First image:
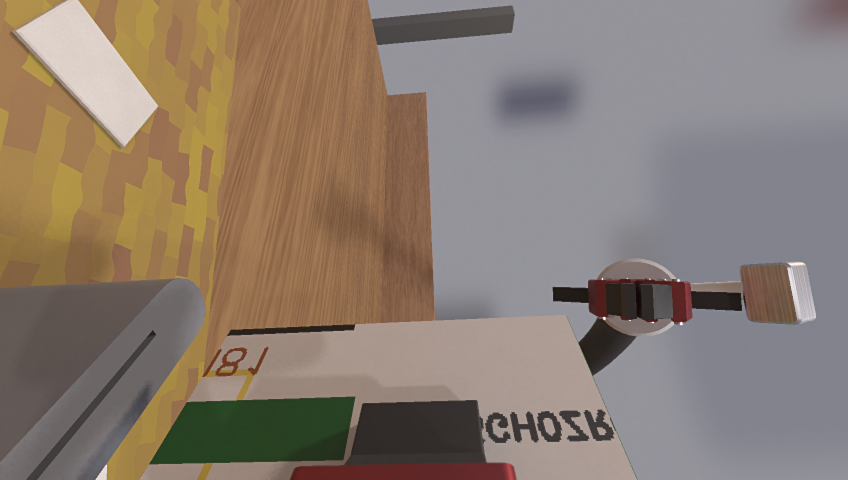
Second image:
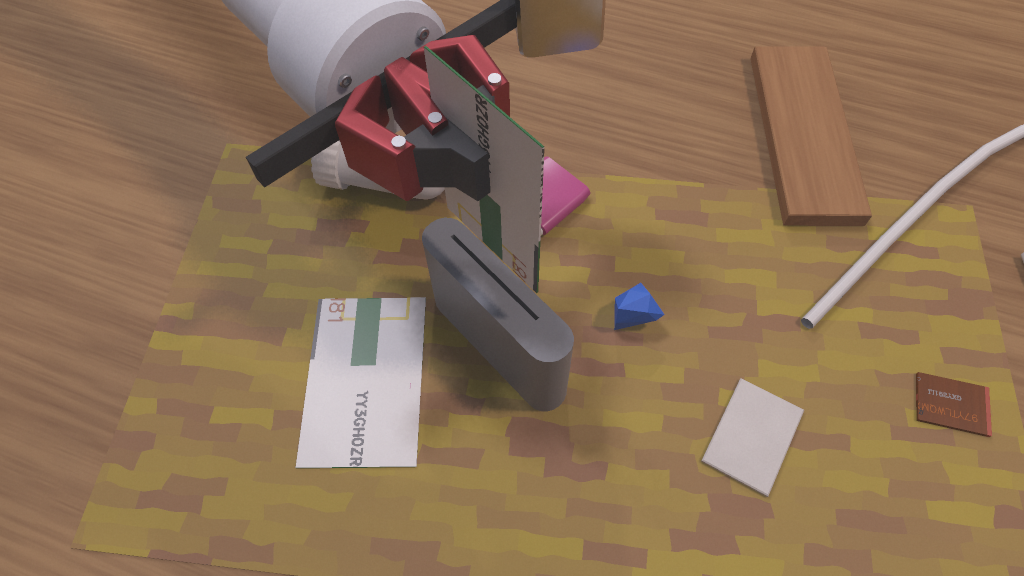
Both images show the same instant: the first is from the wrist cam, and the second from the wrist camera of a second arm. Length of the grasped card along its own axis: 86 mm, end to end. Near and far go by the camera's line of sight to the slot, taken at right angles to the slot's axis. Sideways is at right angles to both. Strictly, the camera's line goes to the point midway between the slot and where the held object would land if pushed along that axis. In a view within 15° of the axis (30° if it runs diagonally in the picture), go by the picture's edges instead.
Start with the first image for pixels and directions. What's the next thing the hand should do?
It's lined up and straight, so slide it straight in.
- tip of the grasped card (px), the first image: (165, 438)
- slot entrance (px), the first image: (64, 440)
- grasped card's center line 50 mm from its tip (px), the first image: (417, 432)
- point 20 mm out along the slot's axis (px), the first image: (159, 437)
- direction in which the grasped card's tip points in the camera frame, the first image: [-1.00, 0.06, 0.06]
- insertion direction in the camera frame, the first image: [-1.00, 0.06, 0.06]
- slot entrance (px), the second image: (493, 275)
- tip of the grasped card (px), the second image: (491, 248)
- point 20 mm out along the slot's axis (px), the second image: (491, 250)
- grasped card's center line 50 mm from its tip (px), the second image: (486, 170)
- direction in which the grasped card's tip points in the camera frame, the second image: [0.01, 0.49, 0.87]
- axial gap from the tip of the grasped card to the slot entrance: 2.14 cm
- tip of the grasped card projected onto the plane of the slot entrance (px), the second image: (493, 275)
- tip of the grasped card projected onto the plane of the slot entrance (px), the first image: (64, 441)
